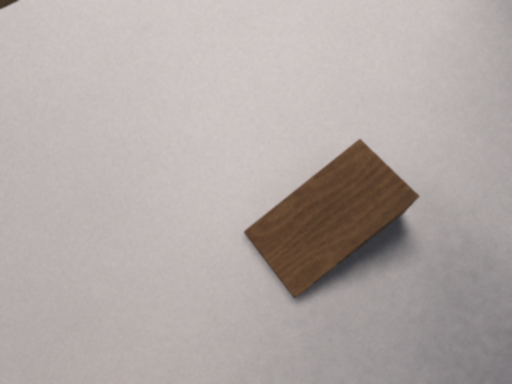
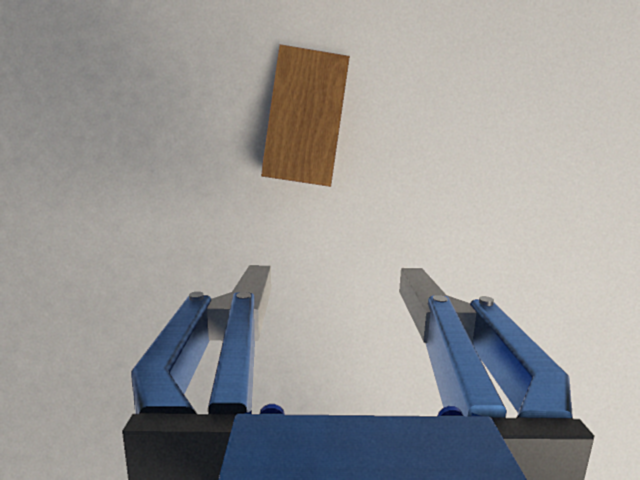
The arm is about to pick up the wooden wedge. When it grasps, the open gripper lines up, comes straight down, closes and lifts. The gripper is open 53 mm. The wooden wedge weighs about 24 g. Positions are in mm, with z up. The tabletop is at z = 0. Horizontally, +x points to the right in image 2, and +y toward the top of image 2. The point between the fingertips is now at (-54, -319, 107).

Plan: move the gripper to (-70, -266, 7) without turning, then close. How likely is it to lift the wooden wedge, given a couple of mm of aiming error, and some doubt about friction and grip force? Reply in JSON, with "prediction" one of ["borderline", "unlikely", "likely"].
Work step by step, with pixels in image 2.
Open fingertips: (256, 134) and (345, 136)
Their height above the table: 7 mm
Way in: clear.
The fingers overlap it by 11 mm from their tips.
Width at the pads: 42 mm
Once gripped, the pads press on it about 5° from head-on.
Weight: about 24 g
Center of mass: (303, 132), 2 mm horizontally from the middle of where it's gripped
The pads can hold that.
Answer: {"prediction": "likely"}
